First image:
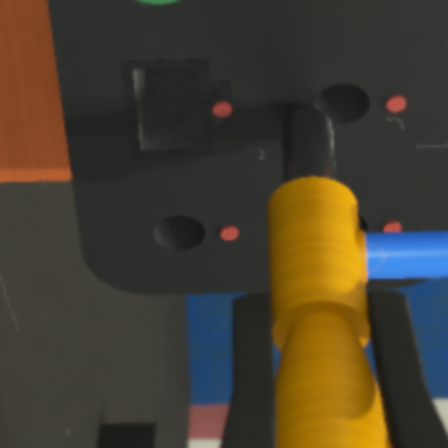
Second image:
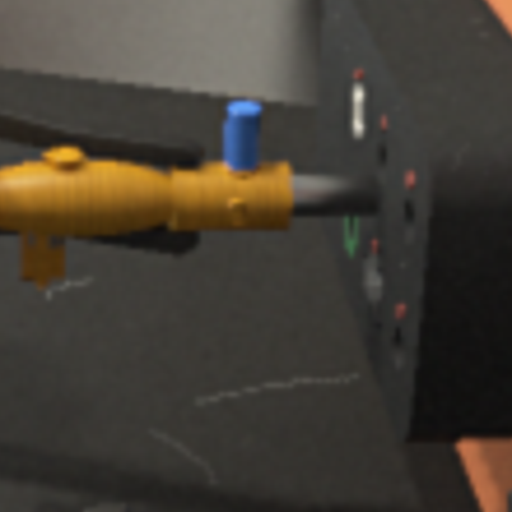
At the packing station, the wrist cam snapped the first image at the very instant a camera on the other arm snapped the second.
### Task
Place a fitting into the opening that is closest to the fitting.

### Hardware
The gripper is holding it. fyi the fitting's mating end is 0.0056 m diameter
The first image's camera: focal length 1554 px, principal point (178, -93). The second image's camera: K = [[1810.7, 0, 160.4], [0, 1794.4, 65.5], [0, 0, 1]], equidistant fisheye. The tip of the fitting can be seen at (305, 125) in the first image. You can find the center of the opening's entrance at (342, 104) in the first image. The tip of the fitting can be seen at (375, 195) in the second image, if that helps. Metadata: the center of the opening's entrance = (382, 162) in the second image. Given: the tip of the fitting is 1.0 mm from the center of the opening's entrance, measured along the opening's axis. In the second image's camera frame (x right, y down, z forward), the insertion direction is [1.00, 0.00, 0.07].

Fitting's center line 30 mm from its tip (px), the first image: (322, 351)
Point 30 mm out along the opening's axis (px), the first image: (365, 327)
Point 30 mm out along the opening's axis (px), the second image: (163, 164)
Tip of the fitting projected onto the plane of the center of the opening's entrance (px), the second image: (382, 195)
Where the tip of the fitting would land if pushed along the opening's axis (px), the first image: (305, 119)
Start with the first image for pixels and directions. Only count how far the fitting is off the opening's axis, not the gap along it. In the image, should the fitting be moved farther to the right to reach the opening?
Yes
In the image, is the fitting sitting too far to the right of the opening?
No
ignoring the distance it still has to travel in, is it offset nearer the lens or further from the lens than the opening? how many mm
further from the lens, 1.8 mm
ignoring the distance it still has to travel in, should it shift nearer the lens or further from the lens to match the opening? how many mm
nearer the lens, 1.8 mm
